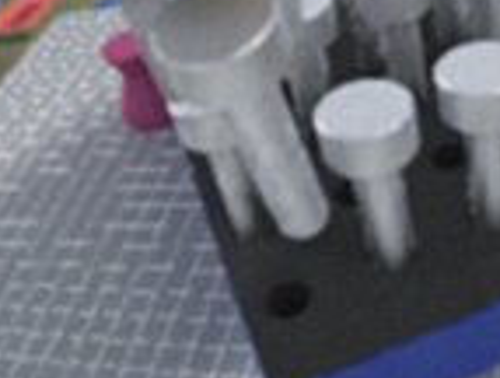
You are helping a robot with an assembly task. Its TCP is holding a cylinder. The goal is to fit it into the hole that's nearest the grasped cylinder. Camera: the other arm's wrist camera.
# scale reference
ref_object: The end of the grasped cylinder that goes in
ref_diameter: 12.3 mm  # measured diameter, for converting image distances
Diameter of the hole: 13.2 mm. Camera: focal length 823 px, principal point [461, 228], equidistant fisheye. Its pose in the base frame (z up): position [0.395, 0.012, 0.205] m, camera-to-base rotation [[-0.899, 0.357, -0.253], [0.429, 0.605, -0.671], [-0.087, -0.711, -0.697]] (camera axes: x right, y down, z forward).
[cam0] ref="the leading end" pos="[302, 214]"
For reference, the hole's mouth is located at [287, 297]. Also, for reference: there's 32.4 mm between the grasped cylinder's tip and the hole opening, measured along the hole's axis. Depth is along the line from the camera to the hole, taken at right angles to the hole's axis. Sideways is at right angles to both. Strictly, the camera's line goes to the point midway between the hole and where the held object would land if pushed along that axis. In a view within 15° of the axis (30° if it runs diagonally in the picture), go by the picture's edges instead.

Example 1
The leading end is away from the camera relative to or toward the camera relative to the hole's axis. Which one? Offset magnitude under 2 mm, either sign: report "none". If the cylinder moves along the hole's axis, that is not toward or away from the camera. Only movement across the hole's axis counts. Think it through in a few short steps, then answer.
Leading end at [302, 214], hole at [287, 297]
Gap along the axis ≈ 32.4 mm
Pushed straight in, it lands at [330, 304]
Its miss has a component of 20.4 px toward the camera
Scale that way ≈ 2.78 px/mm
Offset = 20.4 / 2.78 = 7.3 mm
Answer: Toward
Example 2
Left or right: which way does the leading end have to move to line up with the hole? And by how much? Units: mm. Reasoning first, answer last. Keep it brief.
Leading end at [302, 214], hole at [287, 297]
Gap along the axis ≈ 32.4 mm
Pushed straight in, it lands at [330, 304]
Its miss has a component of 38.5 px right
Scale that way ≈ 3.78 px/mm
Offset = 38.5 / 3.78 = 10.2 mm
Answer: Left, 10.2 mm
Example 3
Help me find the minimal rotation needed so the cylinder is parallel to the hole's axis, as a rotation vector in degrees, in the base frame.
[14, -7, 0]
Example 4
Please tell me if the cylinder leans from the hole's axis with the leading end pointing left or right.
Right
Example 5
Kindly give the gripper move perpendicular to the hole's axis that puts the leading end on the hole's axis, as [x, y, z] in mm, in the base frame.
[9.6, -8.1, 0.0]
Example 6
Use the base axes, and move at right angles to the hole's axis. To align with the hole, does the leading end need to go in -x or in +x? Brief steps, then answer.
Move right ≈ -10.2 mm, along [-1.00, 0.07, 0.00]
Move away from the camera ≈ 7.4 mm, along [-0.07, -1.00, 0.00]
x: -10.2 × -1.0 + 7.4 × -0.07 = 9.7 mm
Answer: +x
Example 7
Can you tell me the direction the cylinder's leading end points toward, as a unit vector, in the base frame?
[-0.11, -0.24, -0.96]
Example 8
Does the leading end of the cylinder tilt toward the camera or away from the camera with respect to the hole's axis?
Away
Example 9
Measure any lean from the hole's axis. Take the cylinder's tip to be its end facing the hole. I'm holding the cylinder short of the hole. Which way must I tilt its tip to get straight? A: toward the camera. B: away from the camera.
A
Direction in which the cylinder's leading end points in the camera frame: [0.08, 0.50, 0.86]
